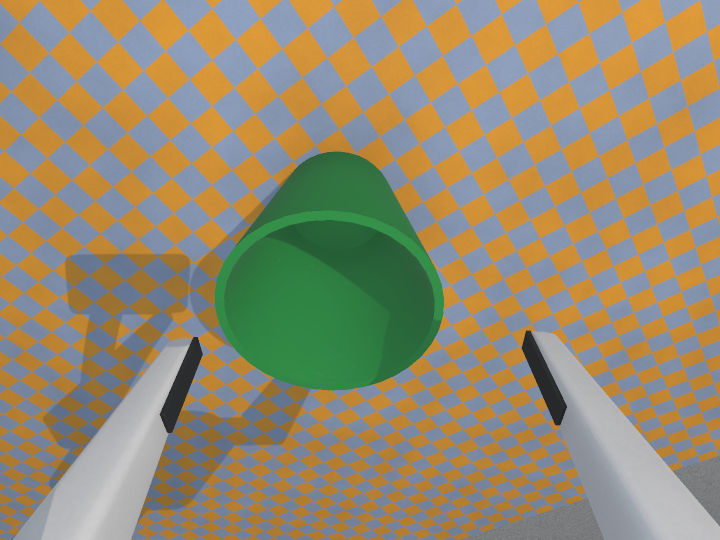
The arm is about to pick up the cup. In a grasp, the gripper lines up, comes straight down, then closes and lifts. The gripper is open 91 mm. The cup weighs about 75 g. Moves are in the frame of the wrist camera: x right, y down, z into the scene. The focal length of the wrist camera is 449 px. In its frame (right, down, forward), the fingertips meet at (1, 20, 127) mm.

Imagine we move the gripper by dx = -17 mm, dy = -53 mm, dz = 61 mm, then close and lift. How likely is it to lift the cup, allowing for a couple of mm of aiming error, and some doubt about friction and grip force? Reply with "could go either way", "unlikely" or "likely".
could go either way
